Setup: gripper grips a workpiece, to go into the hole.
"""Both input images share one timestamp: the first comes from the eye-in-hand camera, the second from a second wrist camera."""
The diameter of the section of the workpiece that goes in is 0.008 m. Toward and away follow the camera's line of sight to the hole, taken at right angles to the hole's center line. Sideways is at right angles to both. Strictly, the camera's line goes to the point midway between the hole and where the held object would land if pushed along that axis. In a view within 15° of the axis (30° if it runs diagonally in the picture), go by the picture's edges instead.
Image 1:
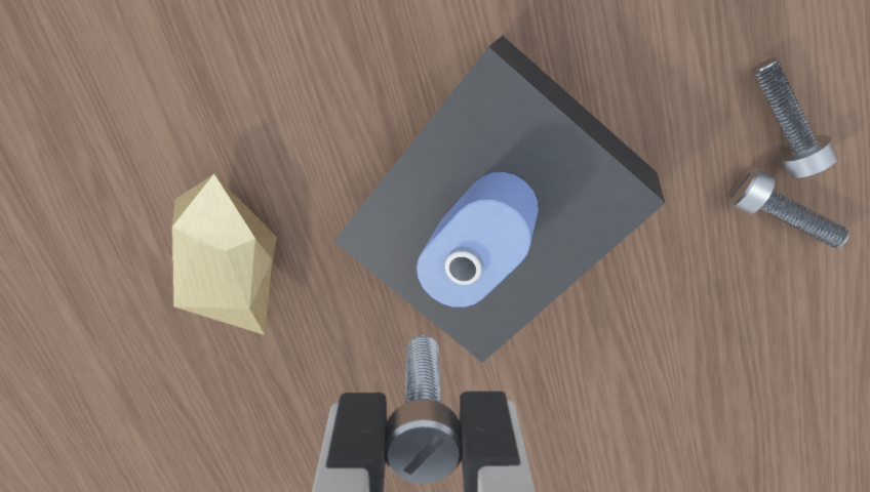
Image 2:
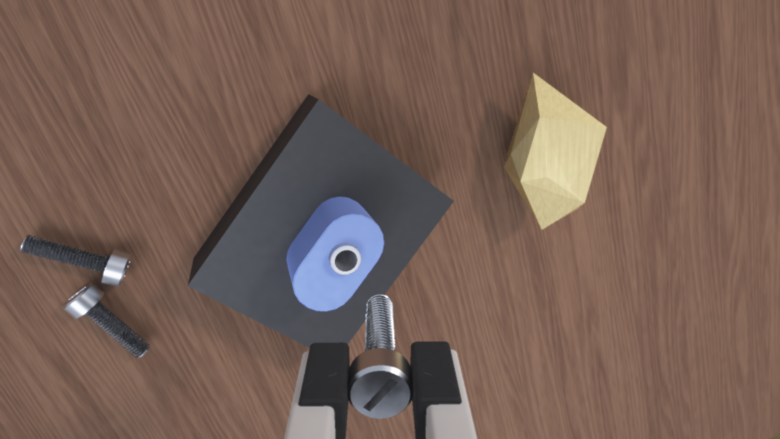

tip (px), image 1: x=422, y=348
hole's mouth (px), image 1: x=462, y=269
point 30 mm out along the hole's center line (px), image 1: x=440, y=320
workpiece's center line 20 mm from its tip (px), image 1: x=423, y=396
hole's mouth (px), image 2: x=346, y=260
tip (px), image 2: x=379, y=305
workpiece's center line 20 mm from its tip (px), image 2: x=379, y=345
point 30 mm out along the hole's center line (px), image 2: x=364, y=295
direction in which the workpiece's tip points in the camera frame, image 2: [-0.02, -0.37, 0.93]
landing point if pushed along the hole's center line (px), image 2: x=351, y=256
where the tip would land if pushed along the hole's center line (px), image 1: x=456, y=273
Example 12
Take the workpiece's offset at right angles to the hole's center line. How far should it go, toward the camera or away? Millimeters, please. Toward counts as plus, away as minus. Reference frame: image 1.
+2.3 mm
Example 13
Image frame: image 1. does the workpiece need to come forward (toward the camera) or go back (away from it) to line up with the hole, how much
forward, 2.3 mm
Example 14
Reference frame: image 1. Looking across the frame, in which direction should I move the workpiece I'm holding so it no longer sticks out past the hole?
To the right.
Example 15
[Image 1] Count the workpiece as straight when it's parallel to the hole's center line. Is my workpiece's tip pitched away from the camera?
Yes.
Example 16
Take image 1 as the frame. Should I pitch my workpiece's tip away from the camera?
No.
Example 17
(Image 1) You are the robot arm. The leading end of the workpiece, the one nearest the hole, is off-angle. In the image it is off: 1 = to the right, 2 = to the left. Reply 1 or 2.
2
